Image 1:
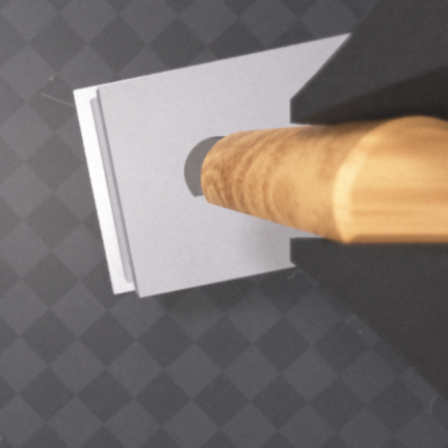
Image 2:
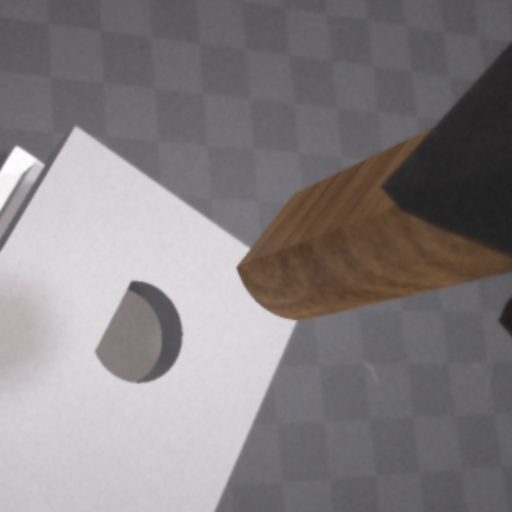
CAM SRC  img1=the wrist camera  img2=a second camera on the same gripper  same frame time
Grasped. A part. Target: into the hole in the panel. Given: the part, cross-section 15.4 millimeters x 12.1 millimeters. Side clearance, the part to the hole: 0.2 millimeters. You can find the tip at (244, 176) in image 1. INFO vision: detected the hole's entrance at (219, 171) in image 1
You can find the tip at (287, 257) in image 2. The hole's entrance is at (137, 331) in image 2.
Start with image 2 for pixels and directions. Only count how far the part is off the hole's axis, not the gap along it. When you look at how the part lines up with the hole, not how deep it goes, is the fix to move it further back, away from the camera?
No
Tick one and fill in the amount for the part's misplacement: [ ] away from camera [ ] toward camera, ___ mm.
Away from camera, 4.1 mm
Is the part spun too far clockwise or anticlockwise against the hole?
clockwise
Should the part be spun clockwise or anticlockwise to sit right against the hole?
anticlockwise
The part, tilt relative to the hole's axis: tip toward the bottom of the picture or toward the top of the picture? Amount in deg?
down, 1.4°
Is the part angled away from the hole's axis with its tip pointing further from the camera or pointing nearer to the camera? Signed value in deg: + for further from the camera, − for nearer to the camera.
2.7
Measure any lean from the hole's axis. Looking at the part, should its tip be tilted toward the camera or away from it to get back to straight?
toward
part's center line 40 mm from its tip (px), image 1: (374, 193)
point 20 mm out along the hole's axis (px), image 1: (248, 170)
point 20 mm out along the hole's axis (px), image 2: (201, 315)
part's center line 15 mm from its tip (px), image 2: (365, 228)
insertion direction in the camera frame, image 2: [-0.35, 0.21, 0.91]
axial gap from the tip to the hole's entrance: 35.9 mm
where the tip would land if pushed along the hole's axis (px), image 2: (152, 298)
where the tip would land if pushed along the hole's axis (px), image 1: (193, 177)
